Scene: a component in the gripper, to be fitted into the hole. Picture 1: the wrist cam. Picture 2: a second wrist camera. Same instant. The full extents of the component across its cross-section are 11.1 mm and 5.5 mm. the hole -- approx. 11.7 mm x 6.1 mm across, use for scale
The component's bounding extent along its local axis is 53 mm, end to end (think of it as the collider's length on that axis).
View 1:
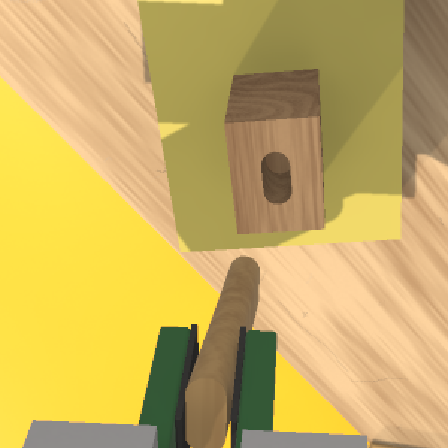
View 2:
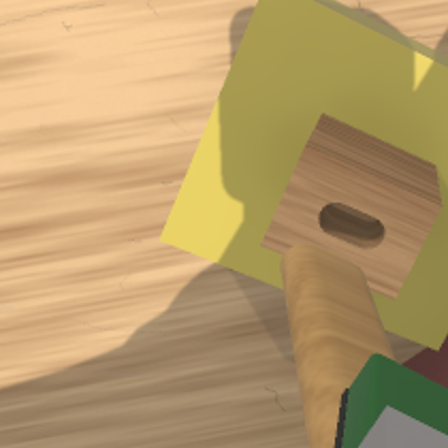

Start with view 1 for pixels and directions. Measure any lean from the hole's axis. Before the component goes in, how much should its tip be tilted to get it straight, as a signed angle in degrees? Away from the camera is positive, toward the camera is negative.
-12°
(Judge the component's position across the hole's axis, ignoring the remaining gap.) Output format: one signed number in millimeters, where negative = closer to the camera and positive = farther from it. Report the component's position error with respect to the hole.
4
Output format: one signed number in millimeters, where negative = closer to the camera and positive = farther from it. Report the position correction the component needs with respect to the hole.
-4
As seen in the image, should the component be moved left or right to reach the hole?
Right
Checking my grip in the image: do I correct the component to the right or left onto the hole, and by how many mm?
Right, 5 mm
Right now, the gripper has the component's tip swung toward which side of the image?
Right
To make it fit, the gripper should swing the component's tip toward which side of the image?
Left
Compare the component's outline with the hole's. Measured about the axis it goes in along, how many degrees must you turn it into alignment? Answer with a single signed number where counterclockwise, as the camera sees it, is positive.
+7 degrees
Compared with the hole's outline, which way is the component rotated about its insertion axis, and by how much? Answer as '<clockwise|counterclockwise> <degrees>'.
clockwise 7
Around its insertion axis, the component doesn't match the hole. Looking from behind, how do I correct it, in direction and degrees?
Counter-clockwise by 7°
